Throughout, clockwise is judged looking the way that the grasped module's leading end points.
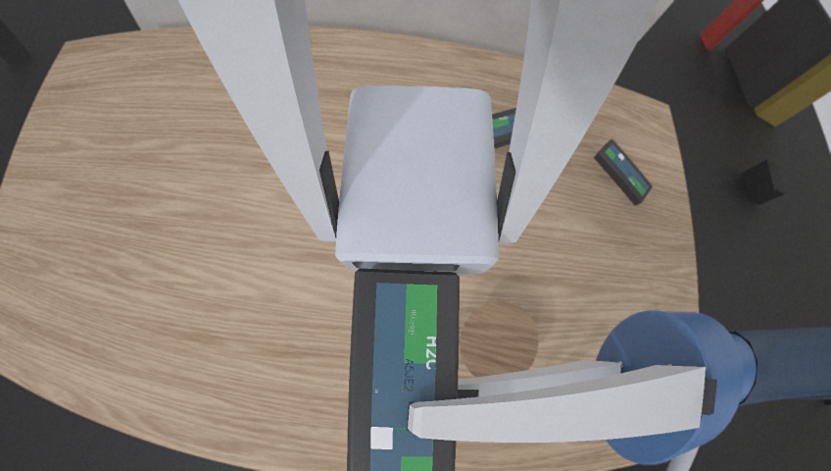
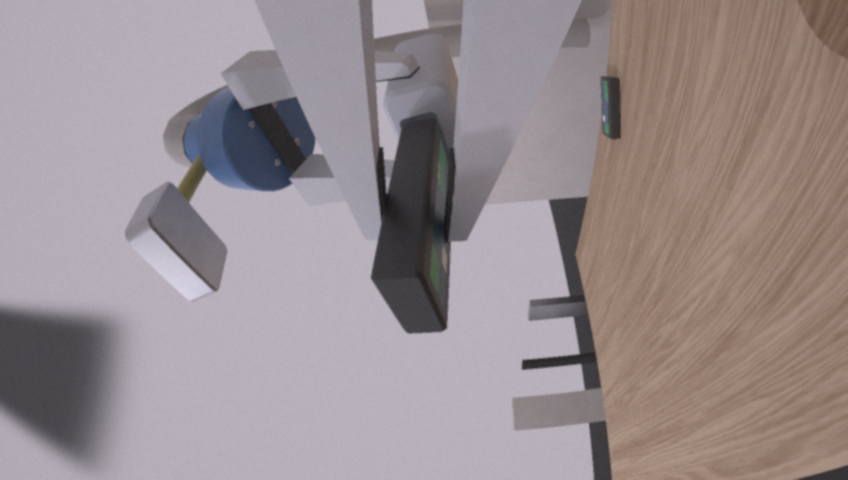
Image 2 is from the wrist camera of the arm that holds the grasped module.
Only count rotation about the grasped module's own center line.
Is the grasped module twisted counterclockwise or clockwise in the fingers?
Counterclockwise
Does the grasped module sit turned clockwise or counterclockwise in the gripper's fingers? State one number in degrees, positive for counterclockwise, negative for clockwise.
15.7
